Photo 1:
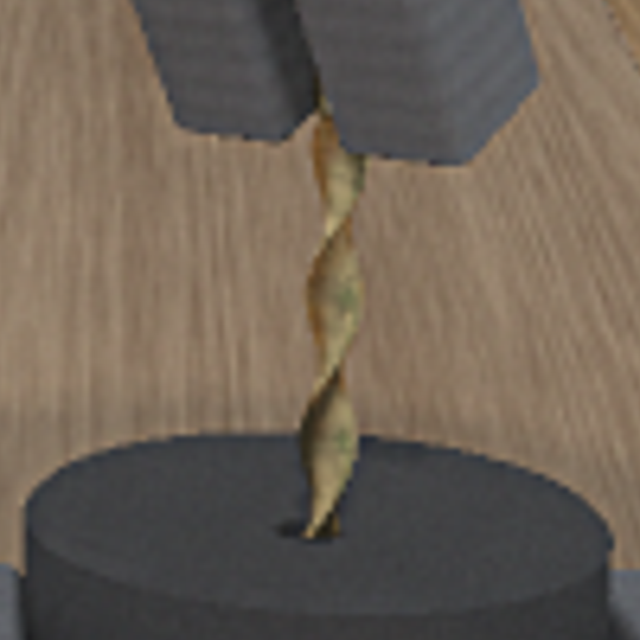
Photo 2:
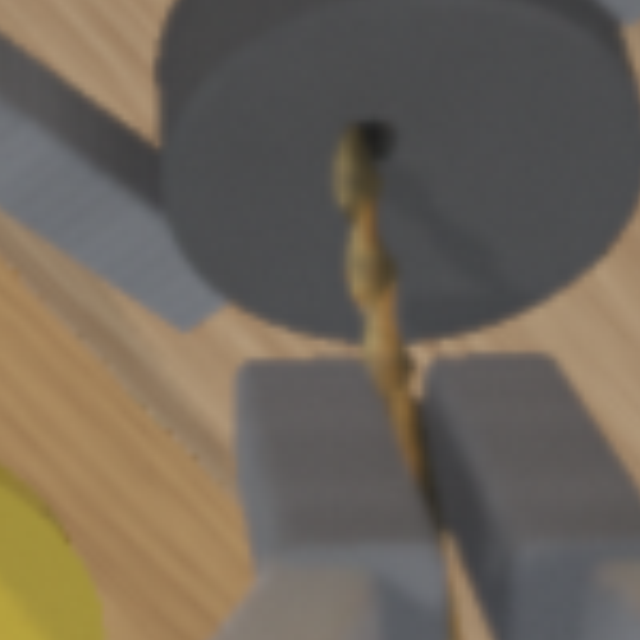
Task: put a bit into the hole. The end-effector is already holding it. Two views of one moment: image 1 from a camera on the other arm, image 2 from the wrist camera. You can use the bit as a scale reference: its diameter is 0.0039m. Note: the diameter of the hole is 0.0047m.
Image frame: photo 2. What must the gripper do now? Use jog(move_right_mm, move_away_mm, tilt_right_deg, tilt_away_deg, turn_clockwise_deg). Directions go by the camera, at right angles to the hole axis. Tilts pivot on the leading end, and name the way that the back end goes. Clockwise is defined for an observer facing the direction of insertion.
jog(1.4, 0.7, 0, -1, 0)

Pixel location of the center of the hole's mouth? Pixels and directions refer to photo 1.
x=308, y=528

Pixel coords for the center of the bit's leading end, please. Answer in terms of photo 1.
x=322, y=532

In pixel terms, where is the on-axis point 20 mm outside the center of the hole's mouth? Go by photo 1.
x=320, y=242

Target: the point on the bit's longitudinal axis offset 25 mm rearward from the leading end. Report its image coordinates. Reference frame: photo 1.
x=340, y=167

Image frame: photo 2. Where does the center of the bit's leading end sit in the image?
x=352, y=141

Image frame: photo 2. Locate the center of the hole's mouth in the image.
x=370, y=142

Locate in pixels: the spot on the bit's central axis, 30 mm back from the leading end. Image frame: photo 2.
x=398, y=421

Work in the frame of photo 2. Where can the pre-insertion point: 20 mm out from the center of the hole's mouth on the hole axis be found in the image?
x=398, y=318

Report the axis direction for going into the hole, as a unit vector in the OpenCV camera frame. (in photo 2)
[-0.01, -0.67, 0.74]

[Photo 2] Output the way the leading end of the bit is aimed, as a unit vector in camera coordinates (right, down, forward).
[-0.02, -0.68, 0.73]

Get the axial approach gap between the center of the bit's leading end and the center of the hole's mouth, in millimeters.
0.2 mm

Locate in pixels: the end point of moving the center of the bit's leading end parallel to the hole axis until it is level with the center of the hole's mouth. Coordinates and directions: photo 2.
x=352, y=139

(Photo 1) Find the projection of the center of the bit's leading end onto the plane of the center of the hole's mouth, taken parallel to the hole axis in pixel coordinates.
x=322, y=535

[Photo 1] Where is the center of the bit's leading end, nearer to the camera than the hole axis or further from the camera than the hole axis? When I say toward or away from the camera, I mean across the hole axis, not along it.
nearer
